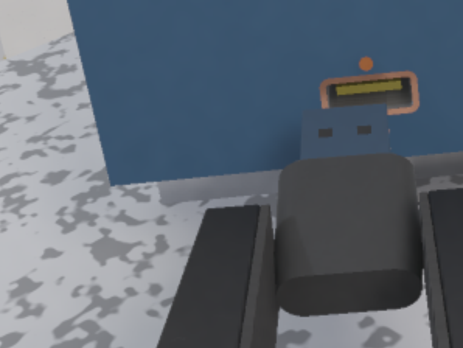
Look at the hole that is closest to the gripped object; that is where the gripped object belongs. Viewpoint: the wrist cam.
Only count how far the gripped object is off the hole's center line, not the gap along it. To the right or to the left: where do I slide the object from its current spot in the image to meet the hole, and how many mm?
To the right, 3.6 mm
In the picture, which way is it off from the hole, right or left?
left
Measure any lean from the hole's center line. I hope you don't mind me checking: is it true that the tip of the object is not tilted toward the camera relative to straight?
No
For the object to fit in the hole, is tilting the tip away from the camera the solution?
Yes
